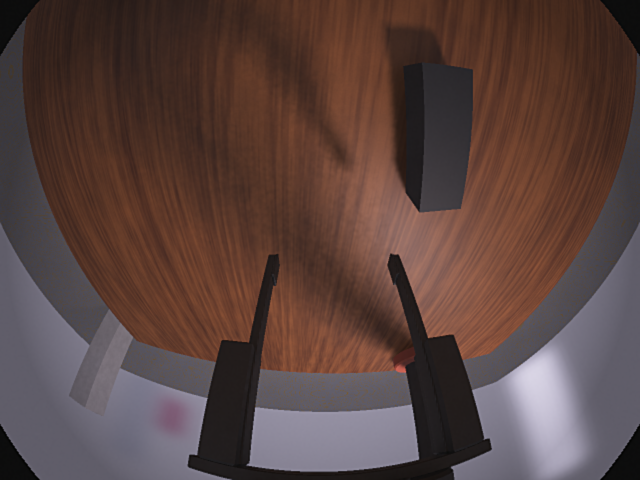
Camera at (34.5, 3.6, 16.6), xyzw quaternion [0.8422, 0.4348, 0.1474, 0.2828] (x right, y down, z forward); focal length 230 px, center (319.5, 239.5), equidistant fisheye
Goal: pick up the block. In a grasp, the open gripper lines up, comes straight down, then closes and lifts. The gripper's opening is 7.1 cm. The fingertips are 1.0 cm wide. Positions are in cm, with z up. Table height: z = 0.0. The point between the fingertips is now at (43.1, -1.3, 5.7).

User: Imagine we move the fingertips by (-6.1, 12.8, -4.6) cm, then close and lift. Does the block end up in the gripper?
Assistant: Yes
